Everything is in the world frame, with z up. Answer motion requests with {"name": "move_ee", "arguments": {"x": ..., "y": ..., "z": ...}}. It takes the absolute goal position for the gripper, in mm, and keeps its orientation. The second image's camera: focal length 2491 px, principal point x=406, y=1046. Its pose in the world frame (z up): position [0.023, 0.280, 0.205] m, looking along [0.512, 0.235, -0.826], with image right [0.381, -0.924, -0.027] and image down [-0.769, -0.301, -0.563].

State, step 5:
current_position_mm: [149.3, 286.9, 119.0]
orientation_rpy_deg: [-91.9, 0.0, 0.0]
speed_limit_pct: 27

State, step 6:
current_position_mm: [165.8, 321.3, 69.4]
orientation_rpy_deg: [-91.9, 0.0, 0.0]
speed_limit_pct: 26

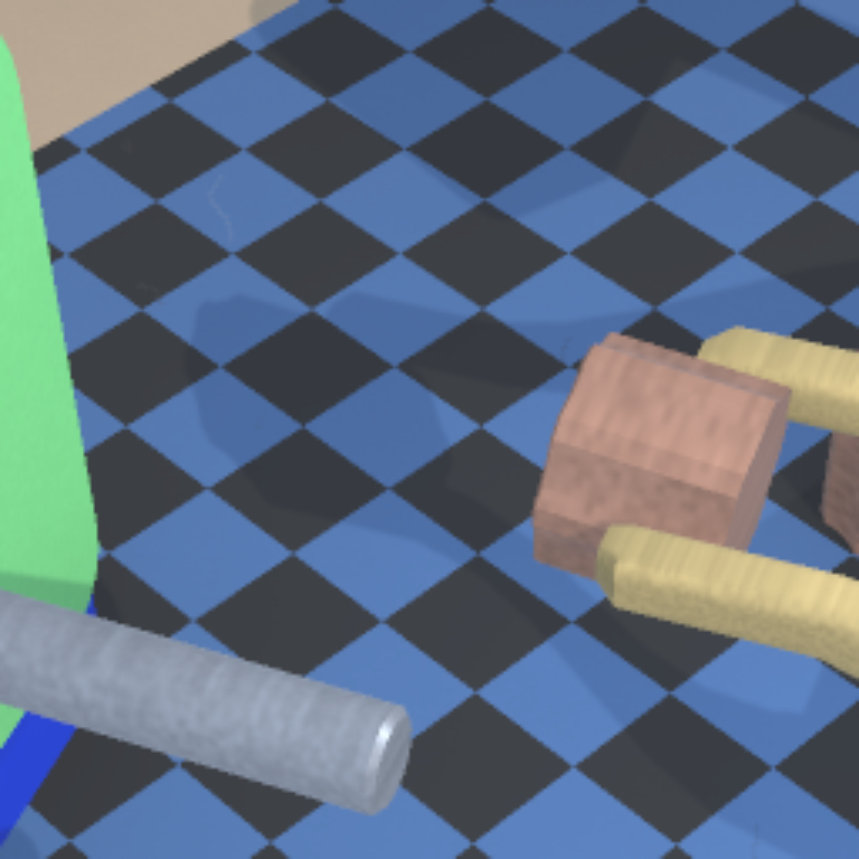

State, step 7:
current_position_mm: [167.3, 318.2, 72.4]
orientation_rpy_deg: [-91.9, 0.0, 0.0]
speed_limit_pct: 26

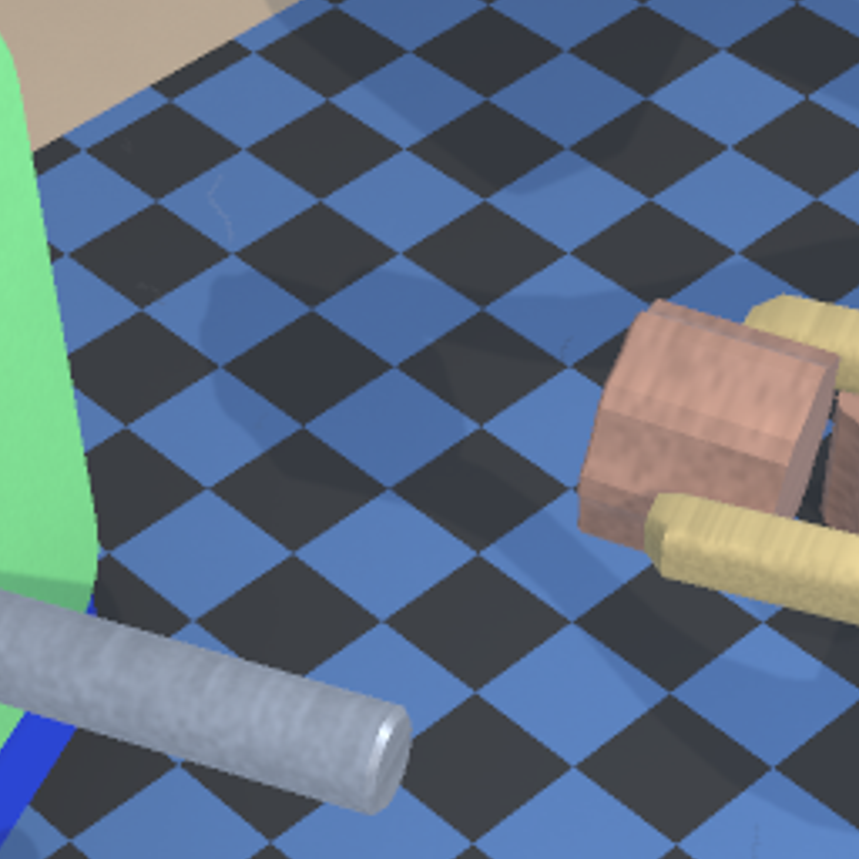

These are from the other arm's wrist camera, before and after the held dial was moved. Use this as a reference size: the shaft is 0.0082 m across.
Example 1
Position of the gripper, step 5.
[149.3, 286.9, 119.0]
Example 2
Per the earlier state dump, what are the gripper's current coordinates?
[167.3, 318.2, 72.4]
